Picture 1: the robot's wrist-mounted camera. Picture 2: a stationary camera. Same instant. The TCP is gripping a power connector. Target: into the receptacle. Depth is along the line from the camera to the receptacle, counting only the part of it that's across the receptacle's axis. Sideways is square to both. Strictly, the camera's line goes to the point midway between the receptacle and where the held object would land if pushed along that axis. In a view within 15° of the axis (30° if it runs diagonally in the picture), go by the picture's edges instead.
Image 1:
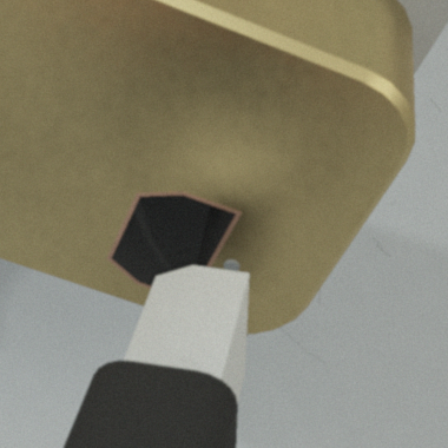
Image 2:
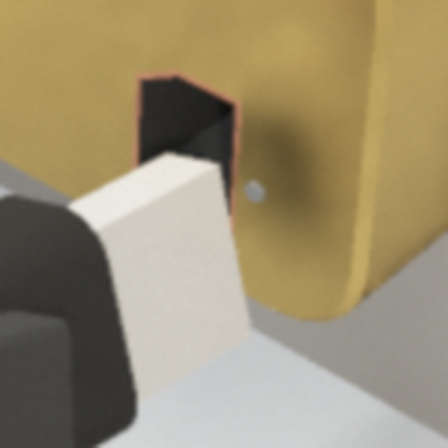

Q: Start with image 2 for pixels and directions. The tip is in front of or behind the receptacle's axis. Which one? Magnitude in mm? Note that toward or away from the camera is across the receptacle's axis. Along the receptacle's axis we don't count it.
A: 1.9 mm in front
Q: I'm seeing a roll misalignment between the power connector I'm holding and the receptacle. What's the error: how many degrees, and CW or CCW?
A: 20° CCW
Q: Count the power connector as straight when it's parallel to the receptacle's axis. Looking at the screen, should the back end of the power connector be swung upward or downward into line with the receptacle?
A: downward
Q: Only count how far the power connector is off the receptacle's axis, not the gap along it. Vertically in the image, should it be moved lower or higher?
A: Higher
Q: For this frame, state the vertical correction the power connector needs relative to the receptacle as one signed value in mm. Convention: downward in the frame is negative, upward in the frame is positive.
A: +7.1 mm
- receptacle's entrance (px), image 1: (168, 243)
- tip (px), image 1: (202, 317)
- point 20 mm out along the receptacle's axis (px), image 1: (131, 381)
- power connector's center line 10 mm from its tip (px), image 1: (181, 384)
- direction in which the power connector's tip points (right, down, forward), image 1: [0.12, -0.48, 0.87]
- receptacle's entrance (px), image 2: (184, 153)
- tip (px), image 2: (193, 240)
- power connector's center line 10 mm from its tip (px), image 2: (118, 282)
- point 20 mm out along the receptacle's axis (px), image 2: (47, 251)
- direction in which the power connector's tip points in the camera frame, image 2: [0.76, -0.33, 0.56]
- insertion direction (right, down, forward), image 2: [0.70, -0.41, 0.59]
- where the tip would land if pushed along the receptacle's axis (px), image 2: (239, 206)
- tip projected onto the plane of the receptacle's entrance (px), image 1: (211, 273)
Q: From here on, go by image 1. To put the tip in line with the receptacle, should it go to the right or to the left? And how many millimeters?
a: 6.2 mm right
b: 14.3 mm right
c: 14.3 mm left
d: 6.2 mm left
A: d
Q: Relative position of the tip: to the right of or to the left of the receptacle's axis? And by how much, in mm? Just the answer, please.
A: 6.2 mm right
